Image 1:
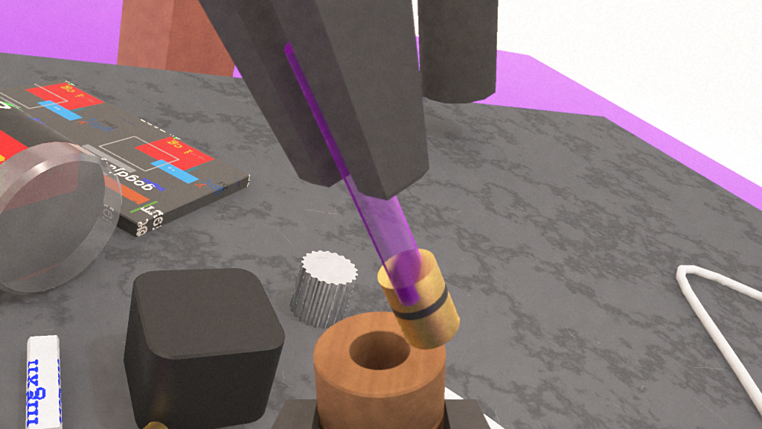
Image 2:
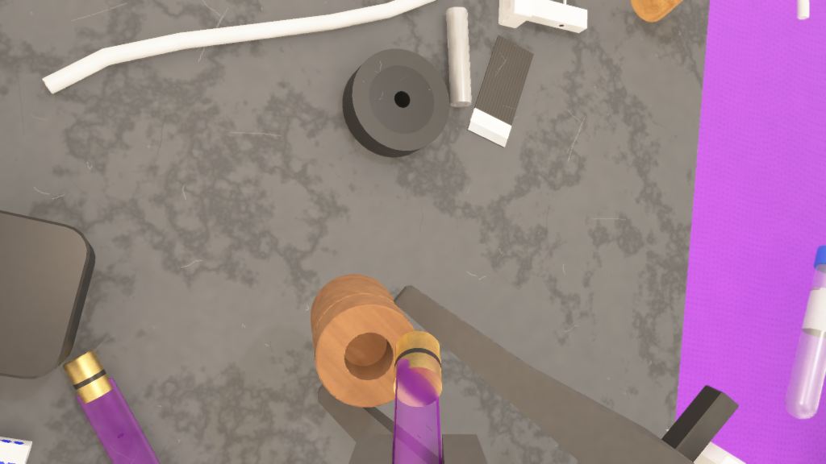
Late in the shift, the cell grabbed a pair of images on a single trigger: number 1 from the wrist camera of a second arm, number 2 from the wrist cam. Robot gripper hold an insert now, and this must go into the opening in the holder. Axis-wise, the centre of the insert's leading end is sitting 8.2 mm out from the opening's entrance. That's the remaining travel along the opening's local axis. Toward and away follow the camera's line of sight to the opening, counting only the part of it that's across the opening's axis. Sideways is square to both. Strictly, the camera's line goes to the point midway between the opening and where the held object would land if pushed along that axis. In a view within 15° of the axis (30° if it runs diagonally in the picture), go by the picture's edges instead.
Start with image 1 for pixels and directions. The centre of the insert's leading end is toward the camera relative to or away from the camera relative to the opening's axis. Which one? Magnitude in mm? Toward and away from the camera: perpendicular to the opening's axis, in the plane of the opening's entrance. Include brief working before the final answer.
Image 1: tip at (432, 329), opening at (379, 349)
Image 2: tip at (417, 348), opening at (369, 356)
Let g be the gap along the axis, d the offset away from image 1's camera, and s the offset to the right in image 1
s ≈ 9.6 mm
In image 1 it looks 3.2 mm out along the axis: 0.78 g + 0.62 d - 0.03 s = 3.2
In image 2 it looks 2.3 mm out along the axis: 0.31 g - 0.84 d - 0.44 s = 2.3
Solving: g = 8.2 mm, d = -4.7 mm
Answer: 4.7 mm toward
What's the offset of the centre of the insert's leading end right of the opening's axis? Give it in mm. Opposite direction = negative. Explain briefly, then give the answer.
Tip at (432, 329), opening at (379, 349)
Gap along the axis ≈ 8.2 mm
Pushed straight in, it lands at (432, 366)
Its miss has a component of 52.6 px right
Scale that way ≈ 5.47 px/mm
Offset = 52.6 / 5.47 = 9.6 mm
Answer: +9.6
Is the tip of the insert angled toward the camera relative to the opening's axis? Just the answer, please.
no
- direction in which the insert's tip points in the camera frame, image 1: [0.35, 0.80, 0.48]
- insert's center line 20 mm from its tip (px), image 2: (417, 406)
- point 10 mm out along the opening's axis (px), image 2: (374, 370)
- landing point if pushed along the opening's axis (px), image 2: (411, 338)
